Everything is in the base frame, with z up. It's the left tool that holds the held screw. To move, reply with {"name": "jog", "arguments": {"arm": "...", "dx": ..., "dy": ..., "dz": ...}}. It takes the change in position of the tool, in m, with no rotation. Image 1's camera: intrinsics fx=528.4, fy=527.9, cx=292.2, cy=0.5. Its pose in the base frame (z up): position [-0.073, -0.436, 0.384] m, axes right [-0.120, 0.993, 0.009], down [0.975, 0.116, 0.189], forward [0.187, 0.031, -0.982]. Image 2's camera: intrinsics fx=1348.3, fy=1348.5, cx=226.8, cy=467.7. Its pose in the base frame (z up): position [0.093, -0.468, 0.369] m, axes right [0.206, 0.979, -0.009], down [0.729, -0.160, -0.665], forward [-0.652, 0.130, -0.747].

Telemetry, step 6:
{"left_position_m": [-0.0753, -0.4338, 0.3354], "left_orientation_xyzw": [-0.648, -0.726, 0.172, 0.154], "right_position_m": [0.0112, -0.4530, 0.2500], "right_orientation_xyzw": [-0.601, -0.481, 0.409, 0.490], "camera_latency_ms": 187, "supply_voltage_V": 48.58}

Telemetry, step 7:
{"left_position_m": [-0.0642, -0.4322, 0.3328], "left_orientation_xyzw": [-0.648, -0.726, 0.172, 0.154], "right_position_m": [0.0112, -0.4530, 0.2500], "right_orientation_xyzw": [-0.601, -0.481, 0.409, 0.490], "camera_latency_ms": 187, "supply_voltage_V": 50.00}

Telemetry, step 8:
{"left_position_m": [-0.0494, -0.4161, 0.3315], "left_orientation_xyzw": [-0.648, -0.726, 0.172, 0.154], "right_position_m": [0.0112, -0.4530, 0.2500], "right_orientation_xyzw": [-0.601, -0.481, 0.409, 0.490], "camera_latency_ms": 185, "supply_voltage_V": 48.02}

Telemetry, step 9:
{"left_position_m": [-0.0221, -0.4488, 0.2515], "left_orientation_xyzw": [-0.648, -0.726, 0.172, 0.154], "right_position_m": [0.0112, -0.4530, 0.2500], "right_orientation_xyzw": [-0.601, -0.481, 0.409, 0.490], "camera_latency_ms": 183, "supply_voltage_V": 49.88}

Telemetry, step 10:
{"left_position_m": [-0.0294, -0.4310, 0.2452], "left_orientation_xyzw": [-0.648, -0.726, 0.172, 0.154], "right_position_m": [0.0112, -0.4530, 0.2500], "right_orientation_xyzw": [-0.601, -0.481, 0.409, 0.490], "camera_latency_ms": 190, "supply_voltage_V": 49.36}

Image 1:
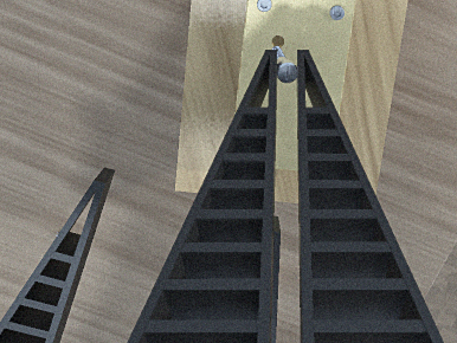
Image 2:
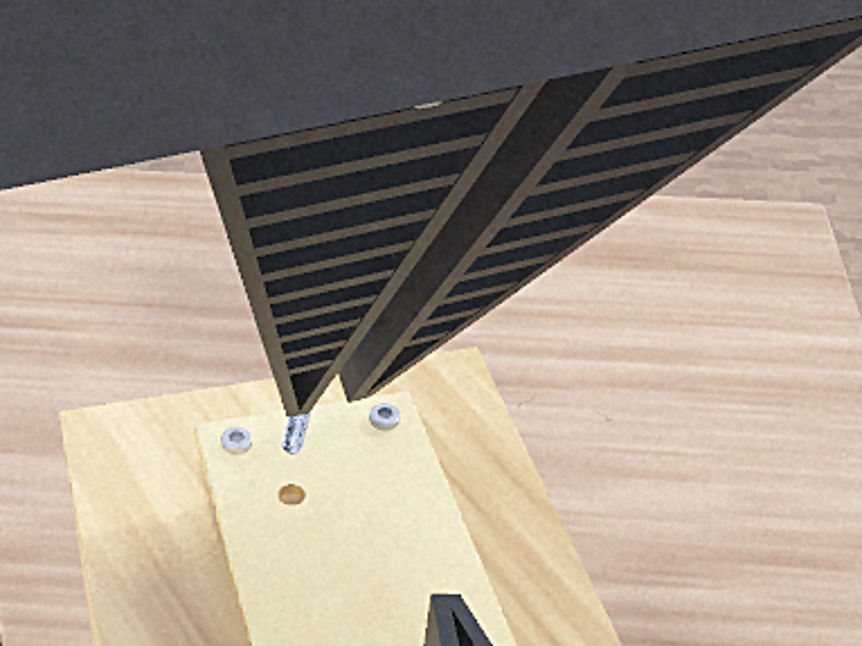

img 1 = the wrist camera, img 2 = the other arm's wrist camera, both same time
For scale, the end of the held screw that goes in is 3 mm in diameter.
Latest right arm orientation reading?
[-0.601, -0.481, 0.409, 0.490]
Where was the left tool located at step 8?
[-0.0494, -0.4161, 0.3315]
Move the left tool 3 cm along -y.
{"name": "jog", "arguments": {"arm": "left", "dx": 0.0000, "dy": -0.0300, "dz": 0.0000}}
